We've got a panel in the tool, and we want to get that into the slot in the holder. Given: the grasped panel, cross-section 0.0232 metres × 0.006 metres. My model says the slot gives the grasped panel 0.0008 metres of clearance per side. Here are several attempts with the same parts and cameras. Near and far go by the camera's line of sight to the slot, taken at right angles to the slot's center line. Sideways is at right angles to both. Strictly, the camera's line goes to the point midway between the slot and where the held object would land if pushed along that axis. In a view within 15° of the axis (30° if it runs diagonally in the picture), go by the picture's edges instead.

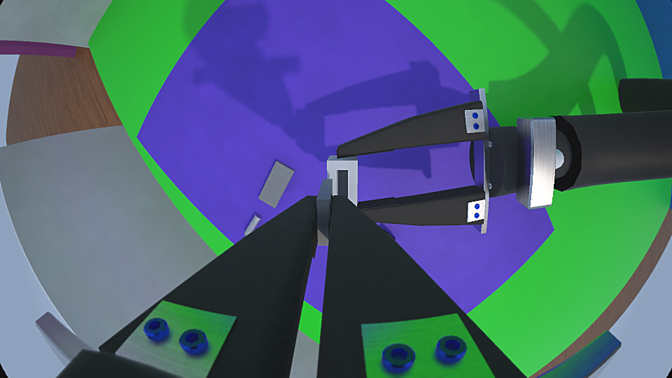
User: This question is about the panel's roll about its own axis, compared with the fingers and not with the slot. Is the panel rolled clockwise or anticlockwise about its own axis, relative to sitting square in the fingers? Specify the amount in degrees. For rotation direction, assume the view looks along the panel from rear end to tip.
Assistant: 0 deg

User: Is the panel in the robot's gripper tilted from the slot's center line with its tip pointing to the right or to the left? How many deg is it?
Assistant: left, 2 deg

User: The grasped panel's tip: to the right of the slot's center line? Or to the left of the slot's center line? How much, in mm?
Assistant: left, 8 mm

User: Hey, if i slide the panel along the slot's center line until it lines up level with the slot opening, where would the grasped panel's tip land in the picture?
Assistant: (328, 193)

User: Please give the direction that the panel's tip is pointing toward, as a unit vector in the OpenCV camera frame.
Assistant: [0.00, -0.20, 0.98]

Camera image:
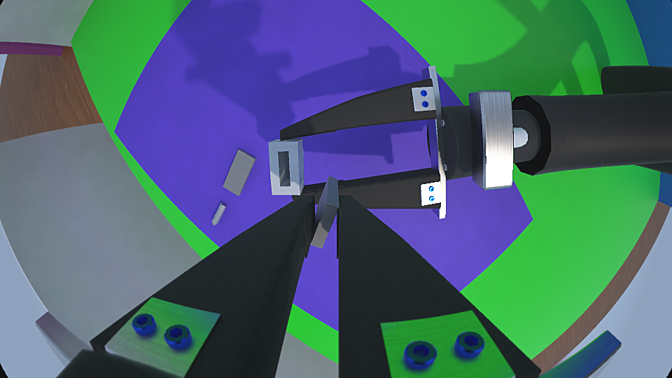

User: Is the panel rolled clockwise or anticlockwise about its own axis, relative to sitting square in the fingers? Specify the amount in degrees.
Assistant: clockwise, 21 deg

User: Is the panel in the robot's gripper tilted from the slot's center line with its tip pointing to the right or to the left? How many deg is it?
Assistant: left, 1 deg

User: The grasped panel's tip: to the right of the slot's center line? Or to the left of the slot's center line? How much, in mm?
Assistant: right, 33 mm

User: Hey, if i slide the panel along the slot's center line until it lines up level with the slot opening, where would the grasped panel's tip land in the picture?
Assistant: (327, 189)

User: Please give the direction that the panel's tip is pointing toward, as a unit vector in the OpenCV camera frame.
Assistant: [-0.01, -0.27, 0.96]

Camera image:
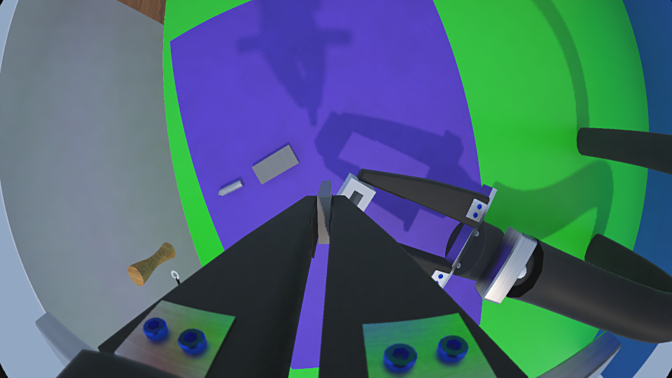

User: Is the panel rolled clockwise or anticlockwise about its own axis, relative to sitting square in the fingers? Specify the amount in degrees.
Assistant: 0 deg

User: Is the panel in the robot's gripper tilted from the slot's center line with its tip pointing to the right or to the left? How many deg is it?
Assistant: left, 1 deg

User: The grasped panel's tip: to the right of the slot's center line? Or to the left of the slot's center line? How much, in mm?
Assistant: left, 16 mm

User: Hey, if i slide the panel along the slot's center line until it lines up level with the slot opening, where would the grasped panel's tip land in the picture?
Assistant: (327, 193)

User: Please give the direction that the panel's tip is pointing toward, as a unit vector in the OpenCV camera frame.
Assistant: [-0.02, -0.16, 0.99]

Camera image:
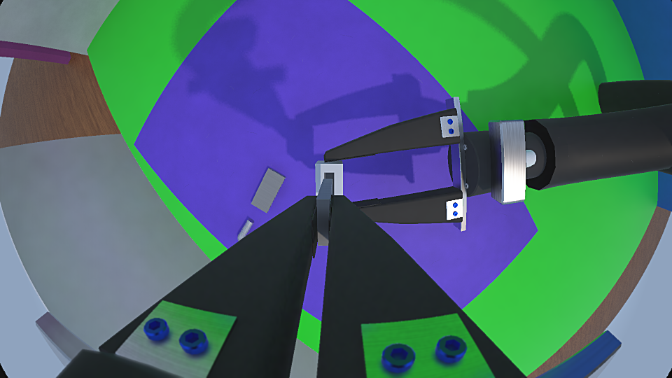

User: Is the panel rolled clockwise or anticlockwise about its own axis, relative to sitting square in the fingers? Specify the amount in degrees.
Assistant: 0 deg

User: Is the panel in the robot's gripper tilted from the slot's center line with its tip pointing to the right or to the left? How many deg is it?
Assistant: 0 deg

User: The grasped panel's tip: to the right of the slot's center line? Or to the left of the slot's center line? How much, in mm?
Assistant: 0 mm

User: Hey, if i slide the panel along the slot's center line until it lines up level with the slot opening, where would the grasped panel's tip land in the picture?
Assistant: (329, 188)

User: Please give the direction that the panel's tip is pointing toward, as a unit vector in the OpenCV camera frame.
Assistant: [0.00, -0.20, 0.98]

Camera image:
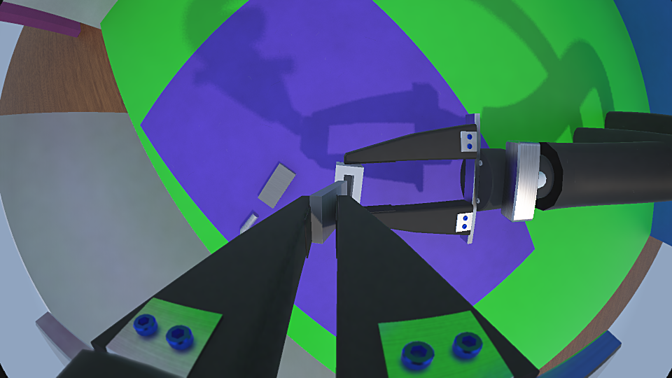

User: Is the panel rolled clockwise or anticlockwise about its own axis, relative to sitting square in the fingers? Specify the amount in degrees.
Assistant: 0 deg

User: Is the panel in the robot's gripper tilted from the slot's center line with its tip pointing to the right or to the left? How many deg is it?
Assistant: right, 15 deg

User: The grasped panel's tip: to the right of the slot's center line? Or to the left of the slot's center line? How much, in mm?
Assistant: left, 4 mm

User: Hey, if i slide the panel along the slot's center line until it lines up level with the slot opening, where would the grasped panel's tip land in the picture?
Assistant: (342, 190)

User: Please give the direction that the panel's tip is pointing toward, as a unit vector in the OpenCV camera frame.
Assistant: [0.26, -0.15, 0.95]

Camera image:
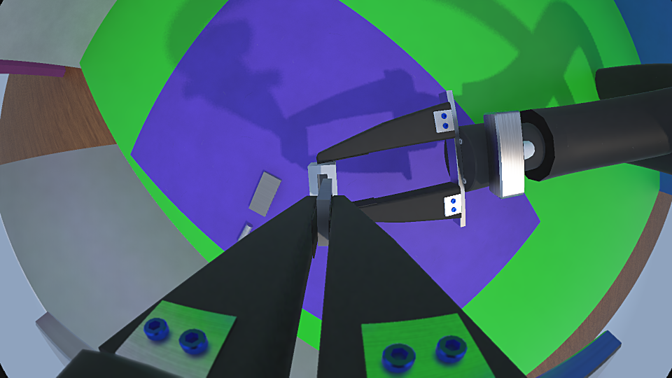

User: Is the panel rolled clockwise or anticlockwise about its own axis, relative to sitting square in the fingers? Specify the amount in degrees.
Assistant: 0 deg

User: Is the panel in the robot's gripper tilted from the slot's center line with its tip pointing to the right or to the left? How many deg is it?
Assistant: 0 deg

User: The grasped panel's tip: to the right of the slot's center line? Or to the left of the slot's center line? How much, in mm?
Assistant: right, 4 mm

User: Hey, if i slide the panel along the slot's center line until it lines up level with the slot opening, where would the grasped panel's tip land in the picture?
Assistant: (328, 189)

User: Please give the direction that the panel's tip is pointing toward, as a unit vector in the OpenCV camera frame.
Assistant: [0.00, -0.21, 0.98]

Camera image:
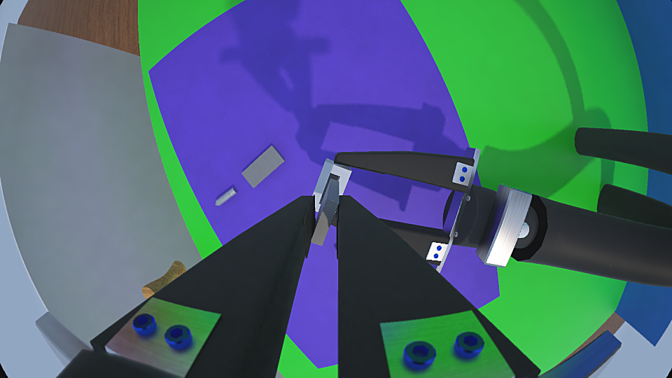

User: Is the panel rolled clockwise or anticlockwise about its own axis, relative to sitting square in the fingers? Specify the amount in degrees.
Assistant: clockwise, 21 deg

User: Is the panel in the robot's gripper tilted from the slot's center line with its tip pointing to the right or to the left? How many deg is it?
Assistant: 0 deg

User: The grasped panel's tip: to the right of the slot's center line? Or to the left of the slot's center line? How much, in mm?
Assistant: 0 mm

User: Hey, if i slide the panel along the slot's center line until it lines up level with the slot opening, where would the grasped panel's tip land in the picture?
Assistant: (329, 190)

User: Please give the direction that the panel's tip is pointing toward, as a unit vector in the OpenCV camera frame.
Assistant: [0.01, -0.20, 0.98]

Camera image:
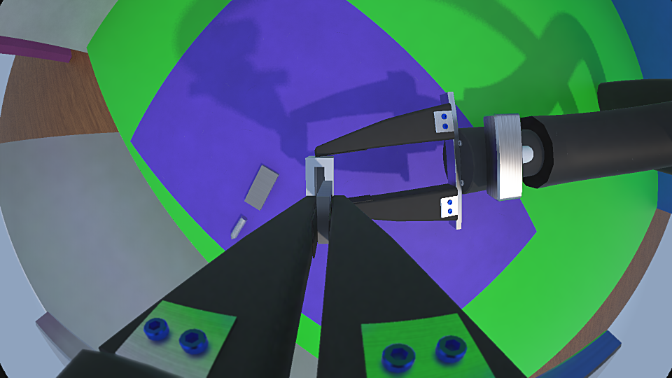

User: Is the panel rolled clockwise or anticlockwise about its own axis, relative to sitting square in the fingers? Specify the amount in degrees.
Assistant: 0 deg

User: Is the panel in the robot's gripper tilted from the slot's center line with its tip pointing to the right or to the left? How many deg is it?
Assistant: 0 deg

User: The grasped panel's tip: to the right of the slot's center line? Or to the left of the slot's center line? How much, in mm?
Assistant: right, 7 mm

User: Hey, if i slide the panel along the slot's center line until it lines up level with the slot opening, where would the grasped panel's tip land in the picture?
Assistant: (329, 191)

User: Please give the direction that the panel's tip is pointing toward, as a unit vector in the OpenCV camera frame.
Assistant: [0.00, -0.16, 0.99]
